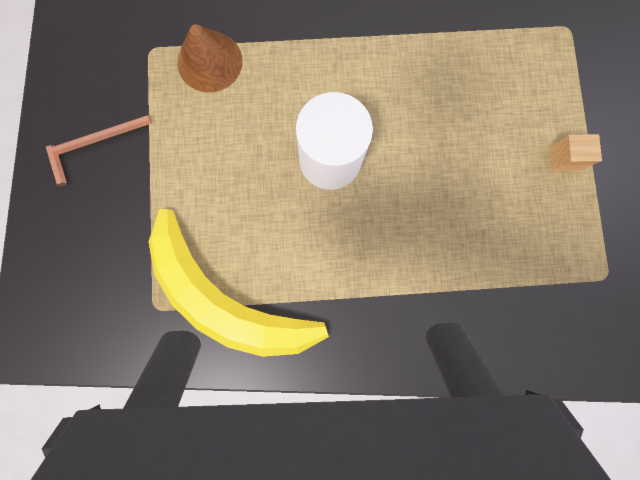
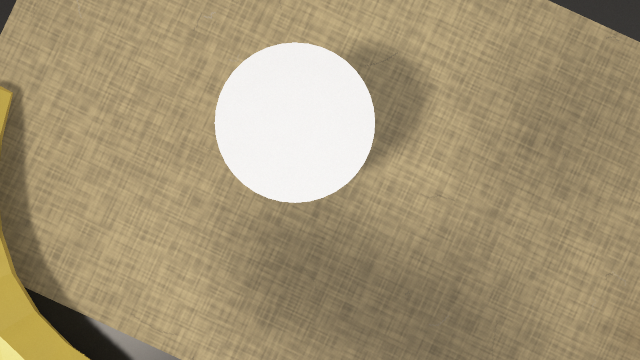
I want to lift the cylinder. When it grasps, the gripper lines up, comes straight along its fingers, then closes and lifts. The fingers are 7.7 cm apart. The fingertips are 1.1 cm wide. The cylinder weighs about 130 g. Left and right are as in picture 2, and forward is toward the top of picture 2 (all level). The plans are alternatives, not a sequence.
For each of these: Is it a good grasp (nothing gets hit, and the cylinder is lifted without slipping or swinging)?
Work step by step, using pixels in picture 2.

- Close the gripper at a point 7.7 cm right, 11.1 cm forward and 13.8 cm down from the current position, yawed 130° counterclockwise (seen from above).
Open fingertips: (287, 4) and (334, 212)
Their height above the table: 5.0 cm
Way in: clear.
The fingers overlap it by 2.1 cm from their tips.
Width at the pads: 4.9 cm
Once gripped, the pads press on it about 15° from head-on.
Weight: about 130 g
Center of mass: (299, 133)
The pads can hold that.
Answer: Yes.

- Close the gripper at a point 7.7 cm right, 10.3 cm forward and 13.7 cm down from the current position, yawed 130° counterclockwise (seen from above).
Open fingertips: (286, 24) and (333, 234)
Their height above the table: 5.2 cm
Way in: clear.
The fingers overlap it by 1.9 cm from their tips.
Width at the pads: 5.0 cm
Once gripped, the pads press on it about 10° from head-on.
Weight: about 130 g
Center of mass: (299, 133)
The pads can hold that.
Answer: Yes.
